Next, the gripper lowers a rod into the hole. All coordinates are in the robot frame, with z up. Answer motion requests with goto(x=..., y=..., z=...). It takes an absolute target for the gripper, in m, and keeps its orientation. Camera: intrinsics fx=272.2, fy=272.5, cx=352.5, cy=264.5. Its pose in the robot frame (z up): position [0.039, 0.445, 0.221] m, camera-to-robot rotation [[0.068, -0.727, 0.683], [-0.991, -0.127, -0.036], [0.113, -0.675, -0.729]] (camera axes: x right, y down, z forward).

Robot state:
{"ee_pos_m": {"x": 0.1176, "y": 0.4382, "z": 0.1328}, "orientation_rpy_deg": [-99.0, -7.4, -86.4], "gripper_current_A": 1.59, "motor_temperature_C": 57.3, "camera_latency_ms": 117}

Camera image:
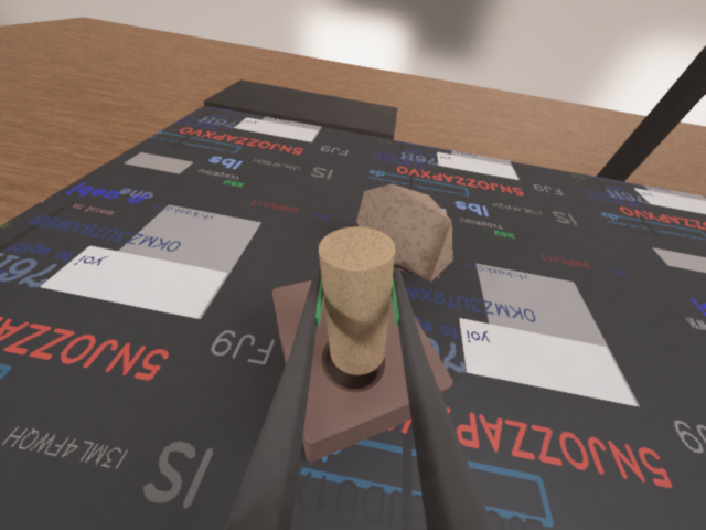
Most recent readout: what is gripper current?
1.59 A
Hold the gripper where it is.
goto(x=0.1176, y=0.4382, z=0.1328)
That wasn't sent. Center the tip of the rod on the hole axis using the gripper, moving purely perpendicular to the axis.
goto(x=0.1141, y=0.4394, z=0.1328)
